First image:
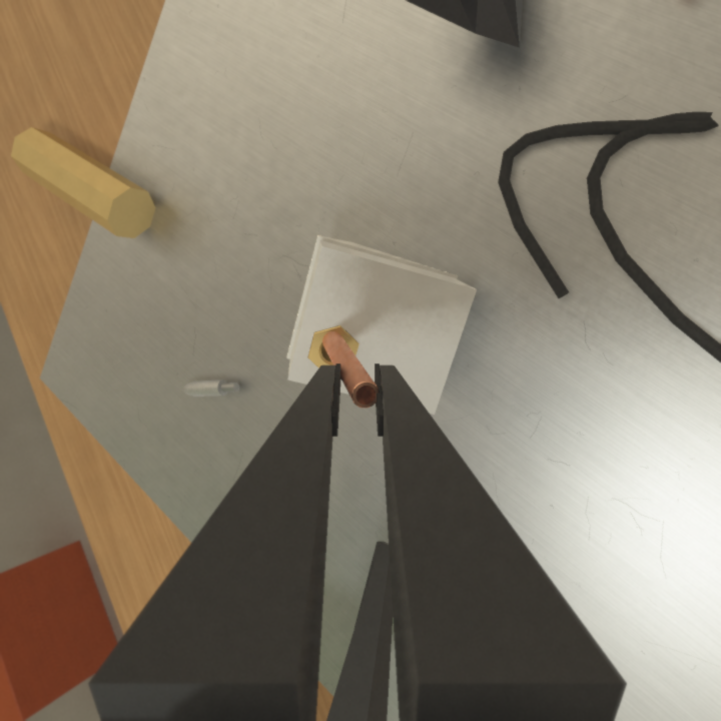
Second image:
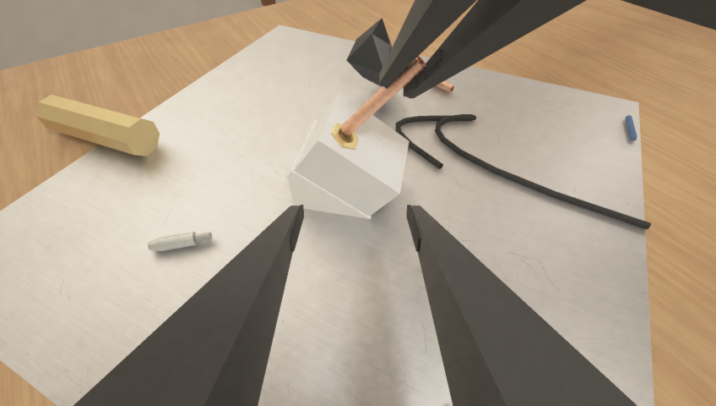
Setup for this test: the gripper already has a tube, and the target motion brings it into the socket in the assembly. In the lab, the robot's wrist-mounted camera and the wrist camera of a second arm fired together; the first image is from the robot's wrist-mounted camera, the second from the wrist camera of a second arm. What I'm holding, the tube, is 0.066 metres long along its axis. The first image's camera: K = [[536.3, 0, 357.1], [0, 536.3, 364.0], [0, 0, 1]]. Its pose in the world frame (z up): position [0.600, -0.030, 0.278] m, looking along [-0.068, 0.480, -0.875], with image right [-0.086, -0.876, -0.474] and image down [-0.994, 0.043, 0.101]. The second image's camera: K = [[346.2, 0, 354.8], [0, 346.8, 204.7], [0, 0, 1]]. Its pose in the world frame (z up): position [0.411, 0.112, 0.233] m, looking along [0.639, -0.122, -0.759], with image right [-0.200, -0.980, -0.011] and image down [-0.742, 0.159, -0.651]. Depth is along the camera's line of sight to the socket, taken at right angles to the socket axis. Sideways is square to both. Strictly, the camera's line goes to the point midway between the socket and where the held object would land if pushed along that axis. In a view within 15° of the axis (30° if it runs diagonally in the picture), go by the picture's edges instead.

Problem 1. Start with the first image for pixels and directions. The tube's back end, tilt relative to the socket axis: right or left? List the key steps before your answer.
Tip at (332, 341)
50 mm back along its center line: (355, 378)
If it were straight, that would be at (339, 379)
The difference has a component of 16.2 px right
At about 3.15 px/mm, that's 16.2 / 3.15 = 5.1 mm
Its back end leans asin(5.1 / 50) = 6° that way, so its tip points left
Answer: Right
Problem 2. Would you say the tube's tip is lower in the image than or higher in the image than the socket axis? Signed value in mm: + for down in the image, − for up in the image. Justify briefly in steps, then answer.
Tip at (332, 341), socket at (333, 351)
Gap along the axis ≈ 0.6 mm
Pushed straight in, it lands at (332, 340)
Its miss has a component of 10.3 px up in the image
Scale that way ≈ 2.37 px/mm
Offset = 10.3 / 2.37 = 4.3 mm
Answer: -4.3
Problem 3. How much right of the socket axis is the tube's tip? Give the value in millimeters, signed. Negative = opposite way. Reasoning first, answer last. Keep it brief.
Tip at (332, 341), socket at (333, 351)
Gap along the axis ≈ 0.6 mm
Pushed straight in, it lands at (332, 340)
Its miss has a component of 0.8 px left
Scale that way ≈ 2.45 px/mm
Offset = 0.8 / 2.45 = 0.3 mm
Answer: -0.3
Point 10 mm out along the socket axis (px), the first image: (334, 357)
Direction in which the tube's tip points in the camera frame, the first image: [-0.19, -0.28, 0.94]
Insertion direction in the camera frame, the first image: [-0.09, -0.29, 0.95]
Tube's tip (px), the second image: (345, 129)
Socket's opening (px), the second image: (345, 135)
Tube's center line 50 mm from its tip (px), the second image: (400, 80)
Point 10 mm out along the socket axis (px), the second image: (354, 126)
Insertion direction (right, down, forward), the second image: [-0.55, 0.45, 0.71]
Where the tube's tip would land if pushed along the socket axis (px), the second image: (345, 130)
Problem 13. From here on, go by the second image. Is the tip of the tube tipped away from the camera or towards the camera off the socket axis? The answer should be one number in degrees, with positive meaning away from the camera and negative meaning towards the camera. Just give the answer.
-3
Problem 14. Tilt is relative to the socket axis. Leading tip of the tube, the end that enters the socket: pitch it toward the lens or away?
Away
